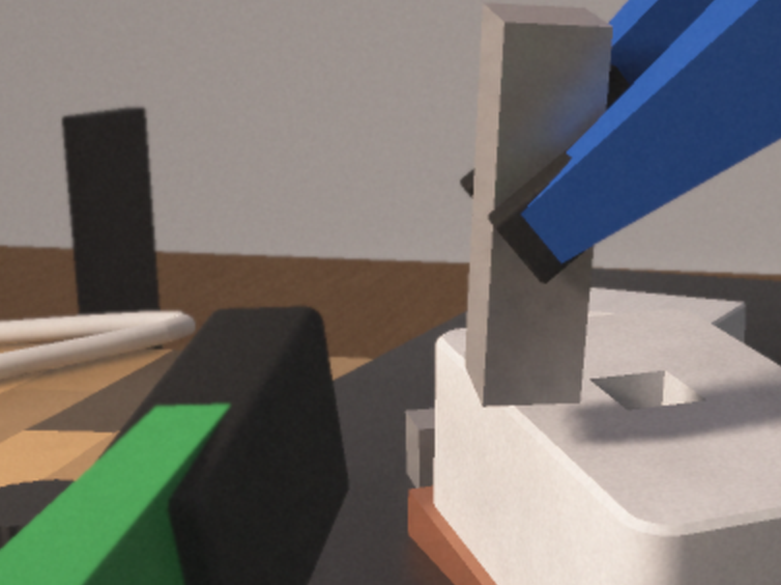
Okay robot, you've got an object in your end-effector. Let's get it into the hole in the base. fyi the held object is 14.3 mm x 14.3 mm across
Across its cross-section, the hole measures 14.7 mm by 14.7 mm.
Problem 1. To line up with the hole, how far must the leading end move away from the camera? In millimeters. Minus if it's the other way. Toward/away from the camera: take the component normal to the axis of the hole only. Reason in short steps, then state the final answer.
Leading end at [521, 384], hole at [647, 389]
Gap along the axis ≈ 9.0 mm
Pushed straight in, it lands at [519, 440]
Its miss has a component of 57.5 px towards the camera
Scale that way ≈ 2.37 px/mm
Offset = 57.5 / 2.37 = 24.3 mm
=> 24.3

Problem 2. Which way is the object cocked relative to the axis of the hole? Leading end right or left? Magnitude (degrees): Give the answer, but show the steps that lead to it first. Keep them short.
Leading end at [521, 384]
50 mm back along its center line: [544, 42]
If it were straight, that would be at [535, 38]
The difference has a component of 10.9 px right
At about 7.49 px/mm, that's 10.9 / 7.49 = 1.5 mm
Its back end leans asin(1.5 / 50) = 2° that way, so its leading end points left
=> 2° left

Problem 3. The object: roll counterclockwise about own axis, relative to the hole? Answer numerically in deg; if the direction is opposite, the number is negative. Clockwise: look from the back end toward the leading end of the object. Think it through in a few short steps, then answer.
Across its leading end, its midline runs from [473, 385] to [568, 382]
Matched to the hole, that would run from [475, 389] to [565, 378]
So it's rolled about 10° clockwise
=> -10

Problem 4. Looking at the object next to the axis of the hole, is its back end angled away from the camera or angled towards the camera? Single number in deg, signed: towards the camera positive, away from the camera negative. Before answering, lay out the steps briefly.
If it were straight, the object would be seen about 69° from end-on
It's seen about 65° from end-on
Its back end leans 69 - 65 = 4° towards the camera, so its leading end points away from the camera
=> 4
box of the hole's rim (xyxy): [588, 370, 707, 410]
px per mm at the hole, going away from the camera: 2.1
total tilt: 4°
